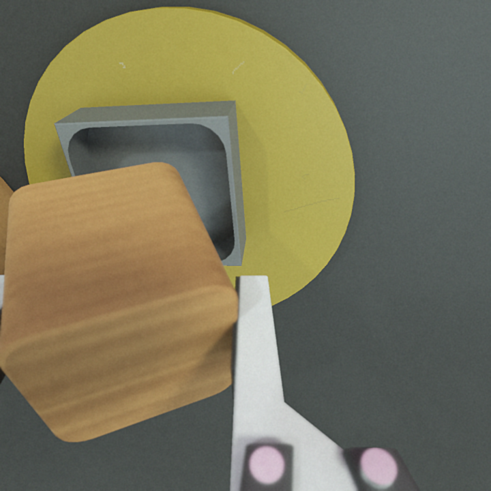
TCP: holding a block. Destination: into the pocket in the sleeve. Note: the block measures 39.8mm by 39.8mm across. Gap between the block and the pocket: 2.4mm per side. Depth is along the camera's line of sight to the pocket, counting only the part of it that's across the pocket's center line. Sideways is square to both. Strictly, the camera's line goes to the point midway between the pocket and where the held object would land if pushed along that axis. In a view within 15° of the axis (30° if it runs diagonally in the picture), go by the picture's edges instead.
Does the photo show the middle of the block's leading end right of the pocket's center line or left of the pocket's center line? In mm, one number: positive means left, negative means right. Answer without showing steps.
4.8

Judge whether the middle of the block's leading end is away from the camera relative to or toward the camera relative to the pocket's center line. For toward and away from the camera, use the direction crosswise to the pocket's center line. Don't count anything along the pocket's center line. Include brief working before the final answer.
Leading end at [112, 234], pocket at [155, 201]
Gap along the axis ≈ 14.6 mm
Pushed straight in, it lands at [130, 208]
Its miss has a component of 19.8 px away from the camera
Scale that way ≈ 2.81 px/mm
Offset = 19.8 / 2.81 = 7.0 mm
Answer: away

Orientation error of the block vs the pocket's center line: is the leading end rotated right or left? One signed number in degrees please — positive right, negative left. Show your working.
Leading end at [112, 234]
30 mm back along its center line: [131, 322]
If it were straight, that would be at [57, 312]
The difference has a component of 68.0 px right
At about 4.87 px/mm, that's 68.0 / 4.87 = 14.0 mm
Its tail end leans asin(14.0 / 30) = 28° that way, so its leading end points left
Answer: -28

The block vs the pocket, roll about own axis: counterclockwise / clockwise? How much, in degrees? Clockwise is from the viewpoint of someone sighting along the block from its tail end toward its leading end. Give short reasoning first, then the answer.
Across its leading end, its midline runs from [34, 251] to [182, 219]
Matched to the pocket, that would run from [36, 255] to [181, 215]
So it's rolled about 4° clockwise
Answer: clockwise, 4°
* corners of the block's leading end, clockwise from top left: [4, 190], [175, 159], [187, 265], [57, 299]
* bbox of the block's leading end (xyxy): [4, 159, 187, 299]
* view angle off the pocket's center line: 33°
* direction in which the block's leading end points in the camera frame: [-0.36, -0.65, 0.67]
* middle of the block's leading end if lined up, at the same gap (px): [139, 227]
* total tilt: 29°
